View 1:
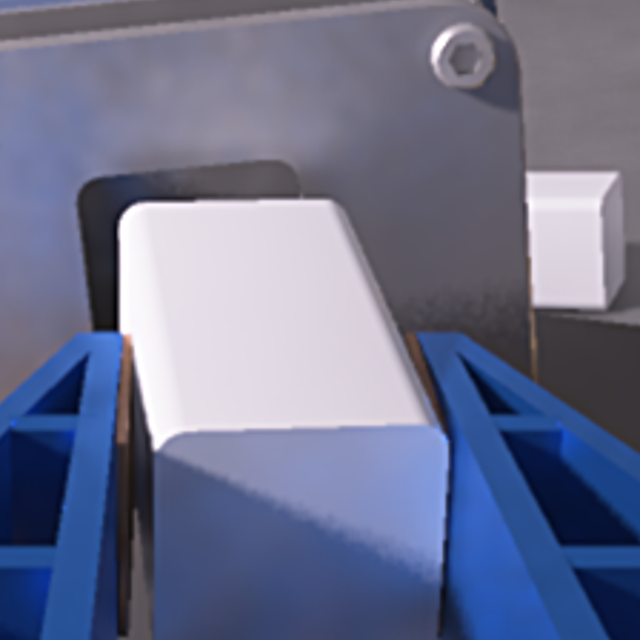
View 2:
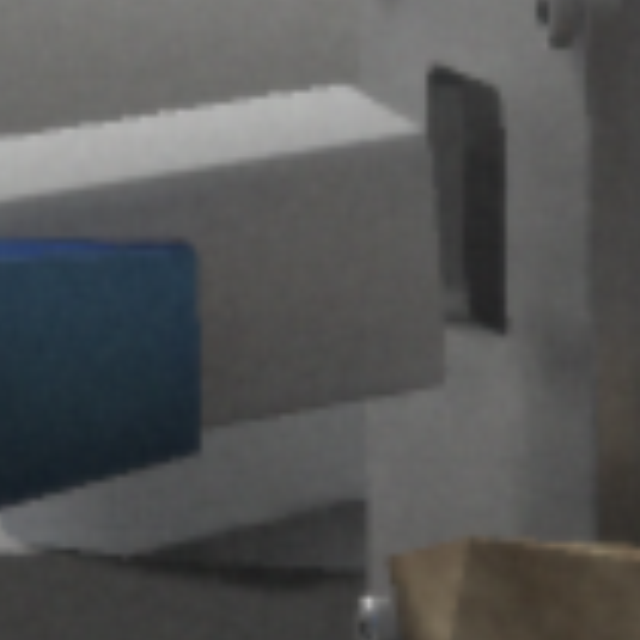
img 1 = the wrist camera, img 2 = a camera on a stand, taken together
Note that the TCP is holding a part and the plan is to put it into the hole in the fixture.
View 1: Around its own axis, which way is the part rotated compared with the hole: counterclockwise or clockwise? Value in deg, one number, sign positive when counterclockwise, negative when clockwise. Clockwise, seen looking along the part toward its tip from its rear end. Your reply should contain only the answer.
-6
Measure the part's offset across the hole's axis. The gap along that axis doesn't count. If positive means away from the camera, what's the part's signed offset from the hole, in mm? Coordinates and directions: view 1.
+1.1 mm
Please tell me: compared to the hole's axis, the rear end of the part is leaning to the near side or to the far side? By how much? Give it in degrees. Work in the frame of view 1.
5 degrees to the far side
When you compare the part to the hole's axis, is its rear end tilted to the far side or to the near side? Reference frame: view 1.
Far side
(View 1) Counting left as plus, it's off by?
-3.4 mm
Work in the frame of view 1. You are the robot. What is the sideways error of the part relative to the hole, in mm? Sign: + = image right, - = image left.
+3.4 mm
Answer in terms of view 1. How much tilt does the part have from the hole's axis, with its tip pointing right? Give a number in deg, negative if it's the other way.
-4
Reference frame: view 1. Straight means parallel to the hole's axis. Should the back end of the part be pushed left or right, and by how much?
Left, 4°
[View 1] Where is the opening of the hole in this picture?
(196, 275)
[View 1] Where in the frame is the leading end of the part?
(233, 307)
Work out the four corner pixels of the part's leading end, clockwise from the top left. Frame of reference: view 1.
(120, 203), (348, 198), (340, 405), (122, 411)
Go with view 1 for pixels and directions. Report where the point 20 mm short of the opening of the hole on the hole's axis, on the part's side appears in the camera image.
(197, 339)
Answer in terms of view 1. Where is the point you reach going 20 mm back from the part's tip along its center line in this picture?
(256, 394)
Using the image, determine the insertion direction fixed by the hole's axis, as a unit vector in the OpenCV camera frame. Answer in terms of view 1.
[0.00, -0.31, 0.95]
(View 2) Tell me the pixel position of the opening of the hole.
(466, 207)
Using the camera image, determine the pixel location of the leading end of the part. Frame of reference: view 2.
(392, 233)
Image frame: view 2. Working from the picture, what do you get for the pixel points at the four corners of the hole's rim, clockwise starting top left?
(426, 59), (503, 89), (508, 360), (430, 319)
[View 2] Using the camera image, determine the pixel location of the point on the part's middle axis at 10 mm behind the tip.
(276, 253)
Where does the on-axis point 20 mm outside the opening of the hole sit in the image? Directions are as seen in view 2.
(231, 221)
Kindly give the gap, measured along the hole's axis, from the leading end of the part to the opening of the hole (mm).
7.4
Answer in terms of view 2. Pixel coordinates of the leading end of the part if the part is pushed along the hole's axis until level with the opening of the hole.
(478, 228)
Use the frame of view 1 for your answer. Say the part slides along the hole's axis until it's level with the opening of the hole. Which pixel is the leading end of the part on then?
(231, 284)
